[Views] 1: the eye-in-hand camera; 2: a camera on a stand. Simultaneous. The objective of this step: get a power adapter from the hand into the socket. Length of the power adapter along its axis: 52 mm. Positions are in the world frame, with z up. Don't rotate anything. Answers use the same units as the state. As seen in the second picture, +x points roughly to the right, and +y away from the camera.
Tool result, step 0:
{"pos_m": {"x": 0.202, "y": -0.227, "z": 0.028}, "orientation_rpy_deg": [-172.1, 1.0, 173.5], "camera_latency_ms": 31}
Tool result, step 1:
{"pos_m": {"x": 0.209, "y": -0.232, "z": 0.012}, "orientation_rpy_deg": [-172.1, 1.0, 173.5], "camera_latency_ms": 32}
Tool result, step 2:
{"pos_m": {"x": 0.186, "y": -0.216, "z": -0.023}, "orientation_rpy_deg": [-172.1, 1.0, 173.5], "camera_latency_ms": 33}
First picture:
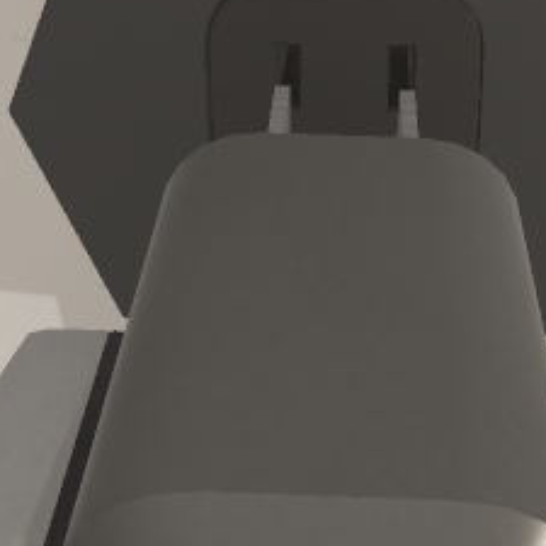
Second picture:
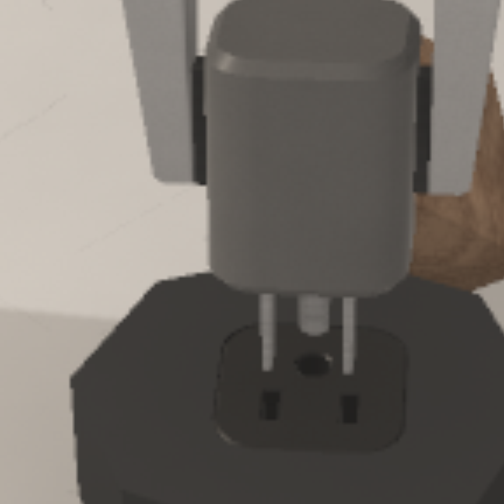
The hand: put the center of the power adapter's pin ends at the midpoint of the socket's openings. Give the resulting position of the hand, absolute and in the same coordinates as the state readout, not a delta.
{"x": 0.186, "y": -0.216, "z": -0.031}

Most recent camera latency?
33 ms

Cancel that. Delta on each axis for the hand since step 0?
{"x": -0.016, "y": 0.011, "z": -0.051}
